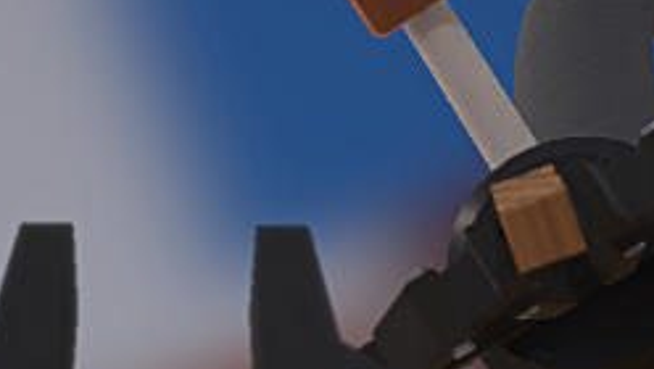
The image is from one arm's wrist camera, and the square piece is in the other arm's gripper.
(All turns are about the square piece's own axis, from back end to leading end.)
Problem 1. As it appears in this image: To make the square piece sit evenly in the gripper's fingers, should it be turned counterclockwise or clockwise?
counterclockwise
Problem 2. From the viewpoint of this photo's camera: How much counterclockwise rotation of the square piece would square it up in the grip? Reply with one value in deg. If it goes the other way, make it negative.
13
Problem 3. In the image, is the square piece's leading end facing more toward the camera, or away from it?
toward
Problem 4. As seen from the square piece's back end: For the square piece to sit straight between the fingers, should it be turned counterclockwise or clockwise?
clockwise
